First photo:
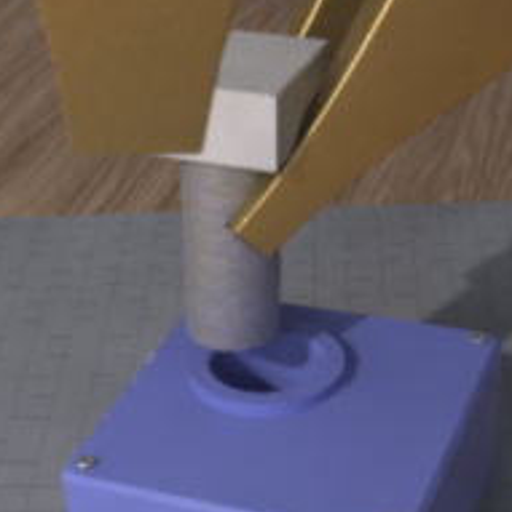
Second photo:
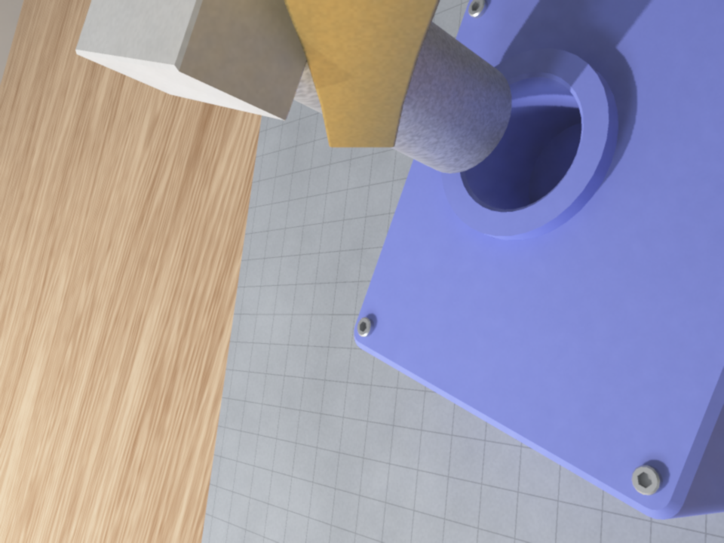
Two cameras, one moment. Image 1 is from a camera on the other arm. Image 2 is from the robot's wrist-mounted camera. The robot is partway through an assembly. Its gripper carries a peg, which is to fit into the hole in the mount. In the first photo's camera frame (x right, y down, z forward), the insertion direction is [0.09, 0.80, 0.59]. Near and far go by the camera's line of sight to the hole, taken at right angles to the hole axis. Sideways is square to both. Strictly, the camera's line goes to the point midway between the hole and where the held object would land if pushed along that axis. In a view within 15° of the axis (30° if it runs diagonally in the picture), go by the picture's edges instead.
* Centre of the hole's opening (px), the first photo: (265, 360)
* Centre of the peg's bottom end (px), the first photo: (232, 326)
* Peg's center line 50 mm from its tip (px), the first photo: (229, 133)
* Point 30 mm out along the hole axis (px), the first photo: (261, 251)
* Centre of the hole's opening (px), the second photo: (516, 141)
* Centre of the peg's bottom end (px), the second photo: (462, 118)
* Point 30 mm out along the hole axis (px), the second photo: (415, 84)
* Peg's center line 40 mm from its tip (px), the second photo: (313, 28)
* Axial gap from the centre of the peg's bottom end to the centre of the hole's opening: 8 mm
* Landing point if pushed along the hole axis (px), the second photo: (484, 131)
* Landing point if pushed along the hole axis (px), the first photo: (234, 352)
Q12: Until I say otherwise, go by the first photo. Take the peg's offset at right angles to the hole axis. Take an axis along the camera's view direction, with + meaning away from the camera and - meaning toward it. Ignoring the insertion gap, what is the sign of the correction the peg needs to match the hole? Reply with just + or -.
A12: -
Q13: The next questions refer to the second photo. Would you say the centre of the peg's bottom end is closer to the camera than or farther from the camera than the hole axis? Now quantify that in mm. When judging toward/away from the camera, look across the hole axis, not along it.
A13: Farther, 9 mm
